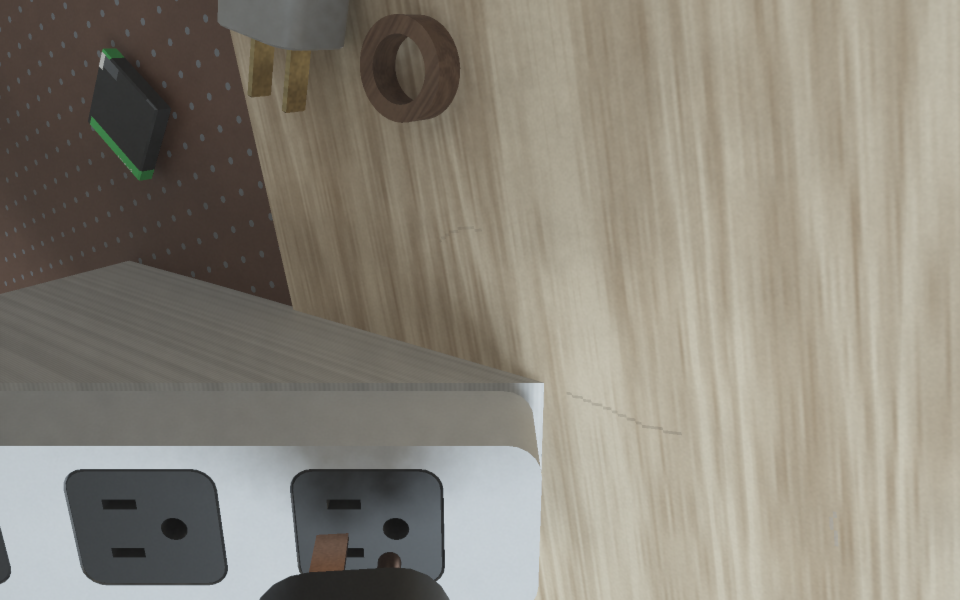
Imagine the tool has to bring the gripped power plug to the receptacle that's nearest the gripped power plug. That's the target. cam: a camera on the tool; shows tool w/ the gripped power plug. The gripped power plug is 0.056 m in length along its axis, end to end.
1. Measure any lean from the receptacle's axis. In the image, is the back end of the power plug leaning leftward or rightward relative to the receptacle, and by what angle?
Rightward, 4°

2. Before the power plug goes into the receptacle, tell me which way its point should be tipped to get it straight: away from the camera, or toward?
Toward

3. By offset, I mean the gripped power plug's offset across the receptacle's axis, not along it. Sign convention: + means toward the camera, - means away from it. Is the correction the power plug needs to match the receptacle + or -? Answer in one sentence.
The correction is -.
